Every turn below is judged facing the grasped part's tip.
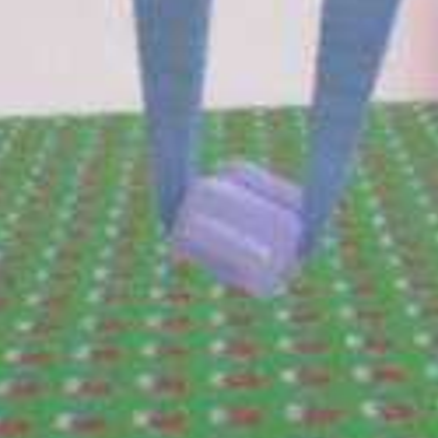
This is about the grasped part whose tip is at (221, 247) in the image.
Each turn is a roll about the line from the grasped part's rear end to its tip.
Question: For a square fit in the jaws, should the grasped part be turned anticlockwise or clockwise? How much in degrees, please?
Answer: anticlockwise, 20°
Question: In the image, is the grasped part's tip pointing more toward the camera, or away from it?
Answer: toward
